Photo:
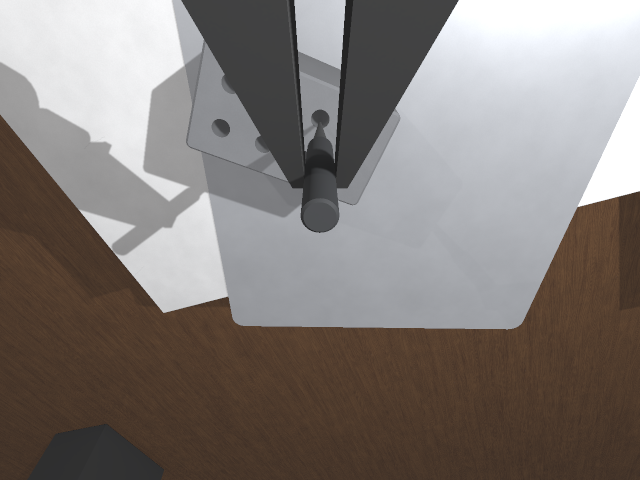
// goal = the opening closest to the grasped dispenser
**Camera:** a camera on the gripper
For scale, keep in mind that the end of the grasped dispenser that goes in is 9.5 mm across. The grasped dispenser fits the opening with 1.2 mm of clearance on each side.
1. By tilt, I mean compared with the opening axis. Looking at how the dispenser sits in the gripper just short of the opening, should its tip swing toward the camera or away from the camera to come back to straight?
Its tip should swing 3° toward the camera.
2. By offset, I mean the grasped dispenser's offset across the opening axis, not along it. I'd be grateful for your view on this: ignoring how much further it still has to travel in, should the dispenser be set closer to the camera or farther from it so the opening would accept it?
closer
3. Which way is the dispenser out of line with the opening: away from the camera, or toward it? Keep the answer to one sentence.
It is out of line away from the camera.
